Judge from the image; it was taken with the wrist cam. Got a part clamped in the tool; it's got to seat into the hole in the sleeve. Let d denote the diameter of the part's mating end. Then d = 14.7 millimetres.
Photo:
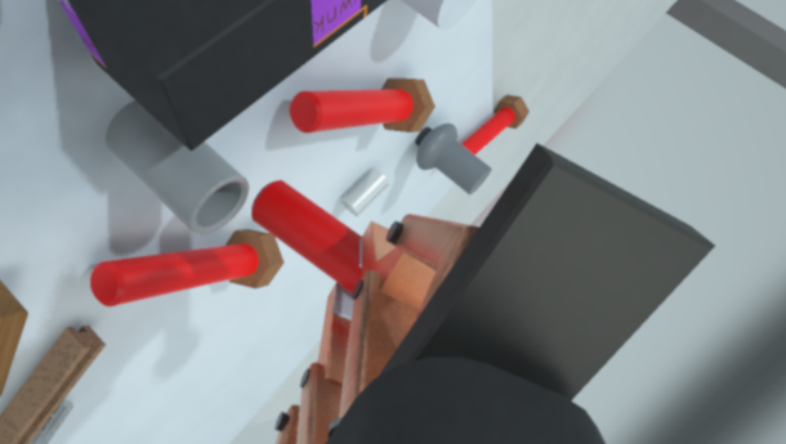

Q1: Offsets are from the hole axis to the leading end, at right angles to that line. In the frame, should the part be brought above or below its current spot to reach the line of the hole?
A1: Below

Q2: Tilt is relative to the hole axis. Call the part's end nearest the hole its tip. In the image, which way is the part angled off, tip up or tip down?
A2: Tip down

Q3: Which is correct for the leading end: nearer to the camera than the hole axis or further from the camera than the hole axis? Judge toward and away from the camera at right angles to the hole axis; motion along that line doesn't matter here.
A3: Further
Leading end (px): (264, 198)
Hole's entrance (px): (221, 207)
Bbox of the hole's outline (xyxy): [198, 184, 243, 229]
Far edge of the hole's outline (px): (231, 215)
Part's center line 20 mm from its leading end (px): (318, 236)
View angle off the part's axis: 66.7°
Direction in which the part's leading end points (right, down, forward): [-0.80, -0.57, 0.20]

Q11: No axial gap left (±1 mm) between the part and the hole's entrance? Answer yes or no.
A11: Yes
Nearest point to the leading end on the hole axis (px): (223, 208)
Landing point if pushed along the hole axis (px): (262, 196)
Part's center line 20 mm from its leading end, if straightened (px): (312, 242)
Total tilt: 6.4°
